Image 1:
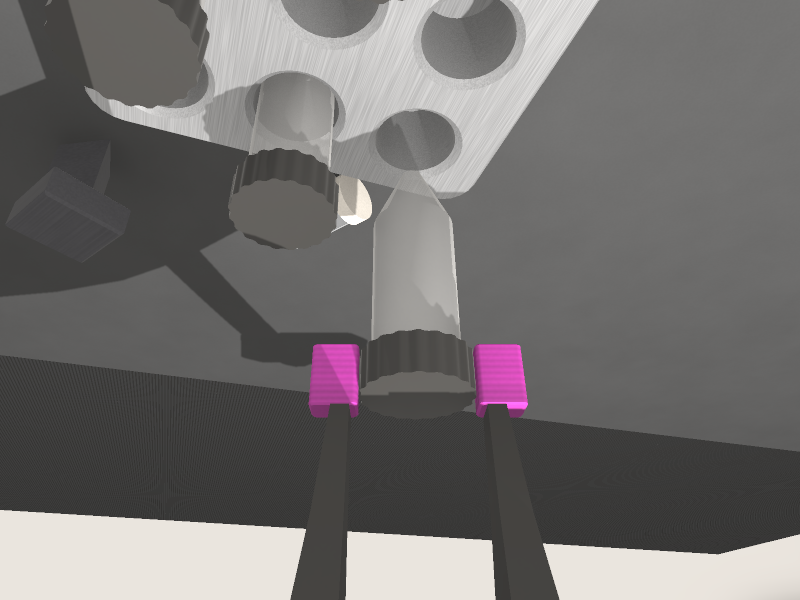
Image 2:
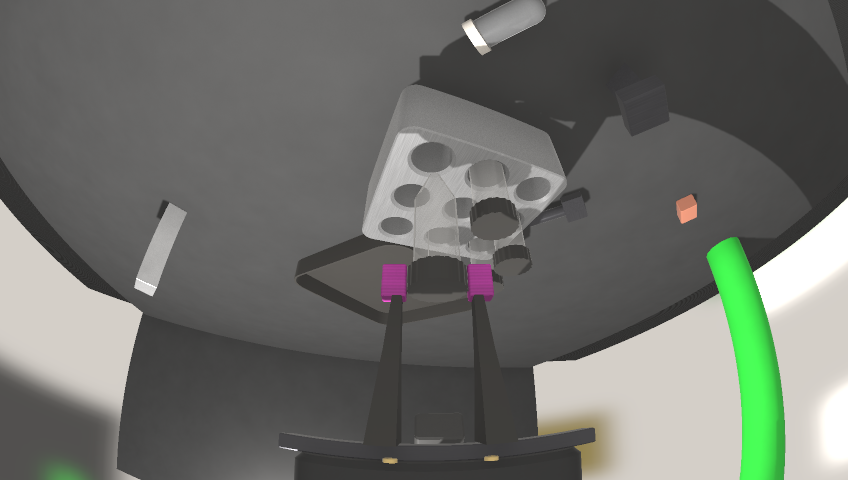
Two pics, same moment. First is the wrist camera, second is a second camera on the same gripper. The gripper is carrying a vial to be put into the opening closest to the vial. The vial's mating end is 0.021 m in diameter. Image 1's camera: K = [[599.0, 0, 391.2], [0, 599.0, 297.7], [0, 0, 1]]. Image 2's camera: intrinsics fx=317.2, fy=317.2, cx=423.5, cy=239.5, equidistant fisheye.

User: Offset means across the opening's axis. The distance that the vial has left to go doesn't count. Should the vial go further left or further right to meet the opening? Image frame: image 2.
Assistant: left
